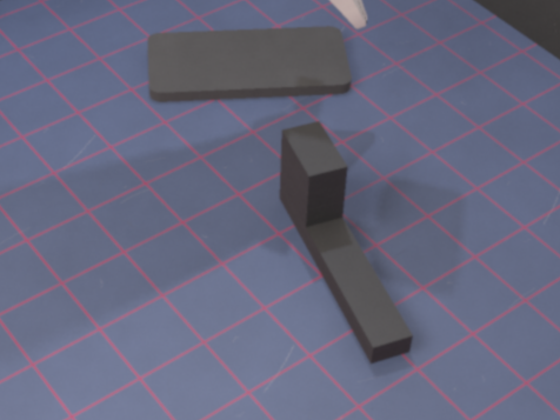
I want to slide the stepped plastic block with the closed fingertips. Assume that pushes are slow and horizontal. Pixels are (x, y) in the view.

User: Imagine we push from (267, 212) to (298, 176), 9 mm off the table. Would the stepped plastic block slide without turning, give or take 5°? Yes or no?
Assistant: No
